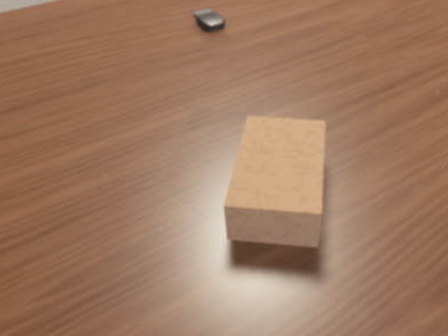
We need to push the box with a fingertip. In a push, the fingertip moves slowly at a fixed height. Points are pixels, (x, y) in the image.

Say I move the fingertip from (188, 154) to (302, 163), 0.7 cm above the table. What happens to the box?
It slides, and turns clockwise by about 45° (seen from above).
